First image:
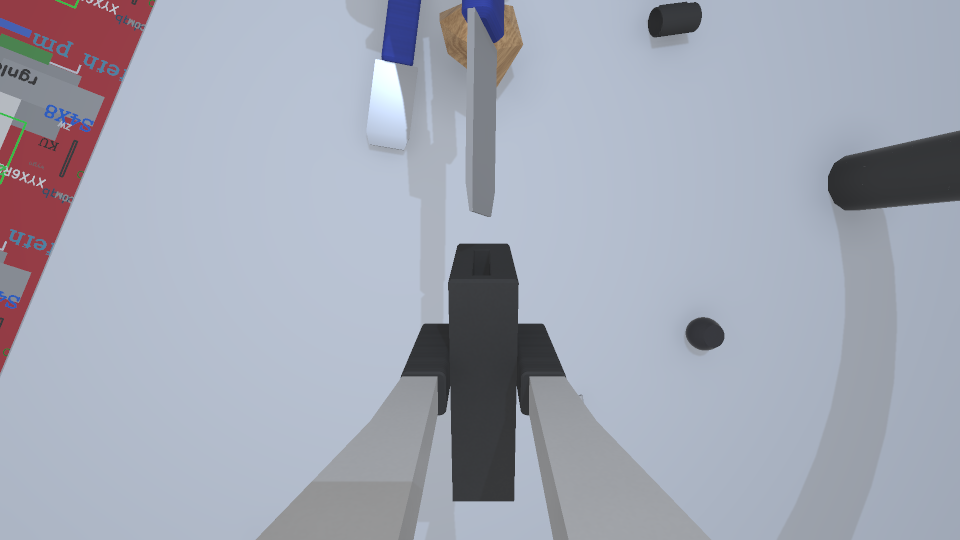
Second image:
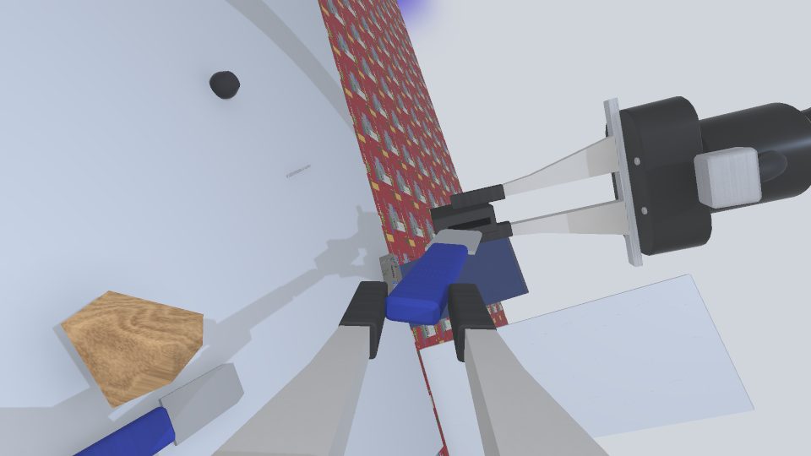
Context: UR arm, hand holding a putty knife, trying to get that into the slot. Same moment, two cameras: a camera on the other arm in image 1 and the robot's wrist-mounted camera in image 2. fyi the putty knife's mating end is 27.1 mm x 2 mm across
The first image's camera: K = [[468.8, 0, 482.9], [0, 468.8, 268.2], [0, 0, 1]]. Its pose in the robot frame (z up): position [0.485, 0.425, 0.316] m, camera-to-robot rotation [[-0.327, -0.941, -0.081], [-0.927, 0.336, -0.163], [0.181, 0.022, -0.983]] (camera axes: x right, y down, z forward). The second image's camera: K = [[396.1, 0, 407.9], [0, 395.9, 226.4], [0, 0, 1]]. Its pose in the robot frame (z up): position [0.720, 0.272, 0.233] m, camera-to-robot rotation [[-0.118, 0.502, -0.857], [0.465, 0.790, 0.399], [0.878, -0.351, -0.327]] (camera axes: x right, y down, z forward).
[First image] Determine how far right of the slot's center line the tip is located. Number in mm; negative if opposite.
0
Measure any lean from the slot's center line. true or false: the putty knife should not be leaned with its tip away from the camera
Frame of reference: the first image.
false
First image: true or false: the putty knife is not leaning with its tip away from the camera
true
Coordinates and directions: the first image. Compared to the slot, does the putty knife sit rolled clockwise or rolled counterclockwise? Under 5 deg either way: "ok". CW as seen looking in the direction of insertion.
Clockwise
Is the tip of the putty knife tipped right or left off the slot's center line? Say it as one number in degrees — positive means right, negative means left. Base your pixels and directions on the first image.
-0.9
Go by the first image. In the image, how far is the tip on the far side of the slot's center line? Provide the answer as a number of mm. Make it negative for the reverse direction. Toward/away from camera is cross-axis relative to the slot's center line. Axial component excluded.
6
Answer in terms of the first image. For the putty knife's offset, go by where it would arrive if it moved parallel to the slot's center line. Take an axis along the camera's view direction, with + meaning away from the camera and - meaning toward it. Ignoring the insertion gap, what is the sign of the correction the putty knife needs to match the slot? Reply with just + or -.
-
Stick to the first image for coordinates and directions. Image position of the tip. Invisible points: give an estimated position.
(481, 214)
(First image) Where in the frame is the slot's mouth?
(481, 261)
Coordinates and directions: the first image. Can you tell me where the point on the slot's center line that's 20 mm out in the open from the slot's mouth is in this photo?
(481, 192)
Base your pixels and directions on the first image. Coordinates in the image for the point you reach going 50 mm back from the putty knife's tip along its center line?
(483, 44)
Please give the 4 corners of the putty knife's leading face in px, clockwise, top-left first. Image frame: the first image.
(469, 210), (472, 210), (491, 217), (488, 217)
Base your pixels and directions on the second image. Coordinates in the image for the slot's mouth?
(469, 225)
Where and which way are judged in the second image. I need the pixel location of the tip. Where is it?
(462, 230)
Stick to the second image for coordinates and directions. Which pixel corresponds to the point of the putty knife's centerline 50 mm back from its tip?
(450, 249)
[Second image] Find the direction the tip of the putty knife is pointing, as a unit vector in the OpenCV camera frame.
[0.26, -0.19, 0.95]
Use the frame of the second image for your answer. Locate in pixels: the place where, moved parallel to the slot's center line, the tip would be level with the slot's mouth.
(460, 227)
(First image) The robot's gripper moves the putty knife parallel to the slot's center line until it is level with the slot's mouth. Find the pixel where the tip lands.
(481, 255)
